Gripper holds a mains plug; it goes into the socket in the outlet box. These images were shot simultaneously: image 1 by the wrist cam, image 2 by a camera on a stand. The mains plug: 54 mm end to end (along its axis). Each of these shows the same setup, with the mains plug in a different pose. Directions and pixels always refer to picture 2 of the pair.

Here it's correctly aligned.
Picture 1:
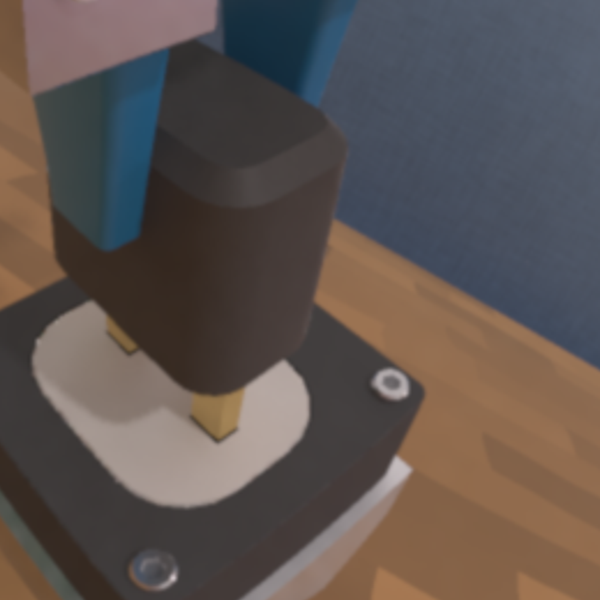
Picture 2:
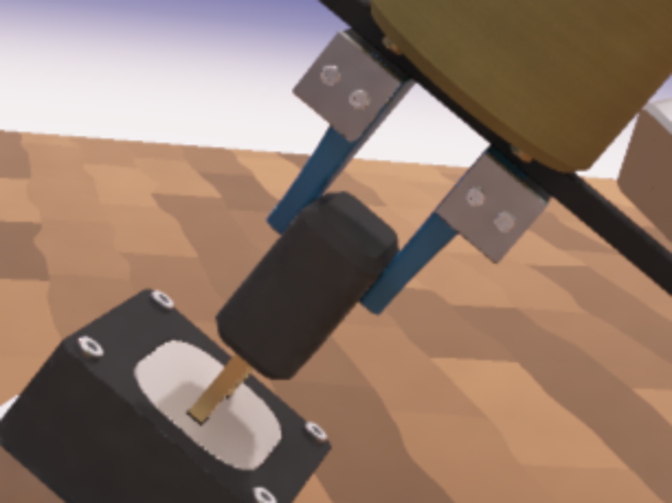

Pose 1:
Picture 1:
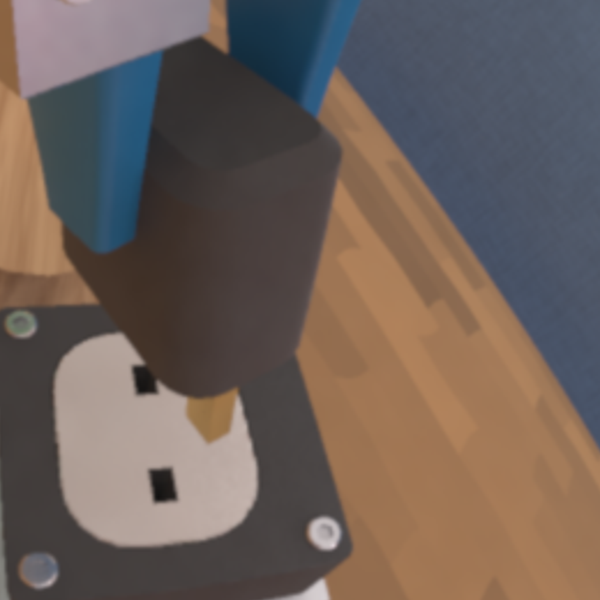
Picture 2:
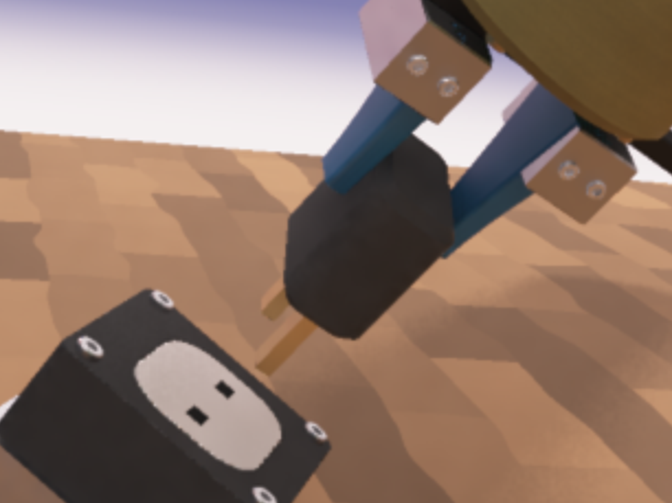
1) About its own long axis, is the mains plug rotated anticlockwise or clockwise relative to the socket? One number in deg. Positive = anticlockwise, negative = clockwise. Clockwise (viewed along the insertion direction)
+21
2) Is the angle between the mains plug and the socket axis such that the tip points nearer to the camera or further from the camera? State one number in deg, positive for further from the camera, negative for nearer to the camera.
+8
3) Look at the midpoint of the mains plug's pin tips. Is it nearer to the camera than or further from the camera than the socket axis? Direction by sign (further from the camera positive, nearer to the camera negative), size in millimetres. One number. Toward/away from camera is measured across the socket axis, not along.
0.0
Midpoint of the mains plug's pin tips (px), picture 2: (264, 337)
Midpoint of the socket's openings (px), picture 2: (211, 402)
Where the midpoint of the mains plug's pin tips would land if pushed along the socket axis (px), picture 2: (210, 401)
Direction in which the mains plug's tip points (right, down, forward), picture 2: [-0.63, 0.67, 0.38]

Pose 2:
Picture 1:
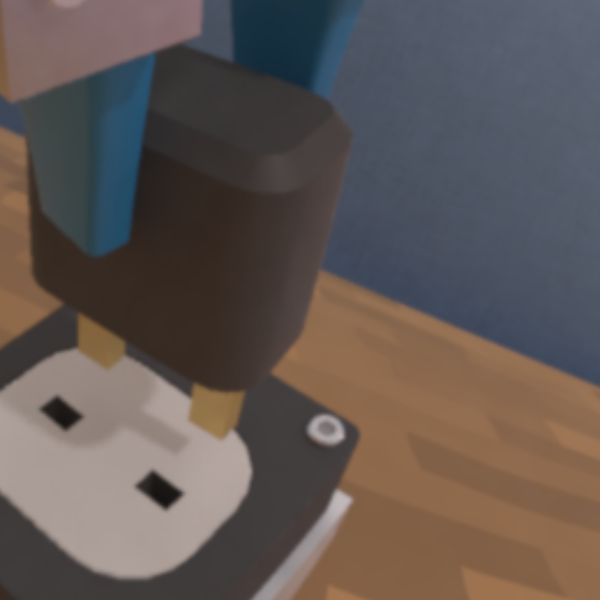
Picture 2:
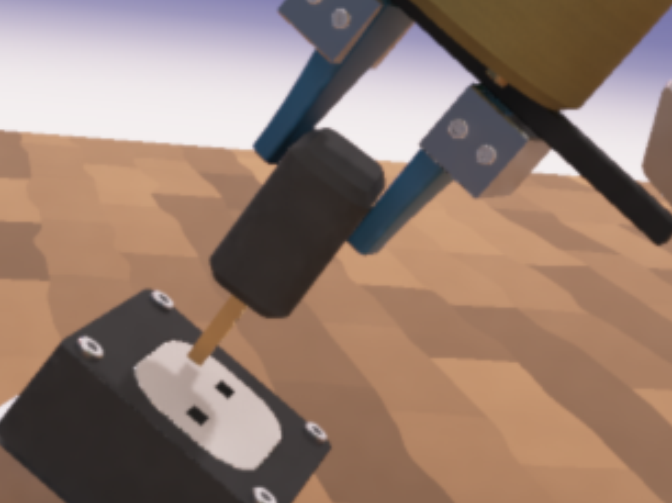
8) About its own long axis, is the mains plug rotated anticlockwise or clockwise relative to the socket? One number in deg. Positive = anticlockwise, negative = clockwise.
+4
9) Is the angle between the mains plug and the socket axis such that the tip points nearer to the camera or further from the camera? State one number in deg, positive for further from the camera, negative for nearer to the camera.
0
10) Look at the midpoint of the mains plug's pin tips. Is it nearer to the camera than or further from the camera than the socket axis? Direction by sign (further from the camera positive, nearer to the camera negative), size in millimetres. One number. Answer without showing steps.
+1.9
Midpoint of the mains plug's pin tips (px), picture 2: (207, 344)
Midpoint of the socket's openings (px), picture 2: (211, 402)
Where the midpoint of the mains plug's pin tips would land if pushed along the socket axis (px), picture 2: (183, 374)
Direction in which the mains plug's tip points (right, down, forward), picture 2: [-0.58, 0.78, 0.24]
